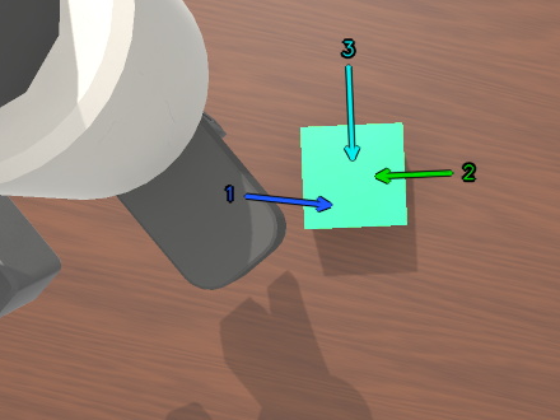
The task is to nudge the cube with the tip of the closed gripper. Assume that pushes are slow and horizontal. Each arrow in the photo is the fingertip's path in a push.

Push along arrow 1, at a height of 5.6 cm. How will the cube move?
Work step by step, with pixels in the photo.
The push goes from [246, 196] to [329, 205].
In the photo, it goes mostly right.
The center of mass is at [353, 178].
The push's line passes below the center of mass.
Pushing right, below the center of mass, turns it counterclockwise.
Answer: It slides, and turns counterclockwise by about 20° (seen from above).
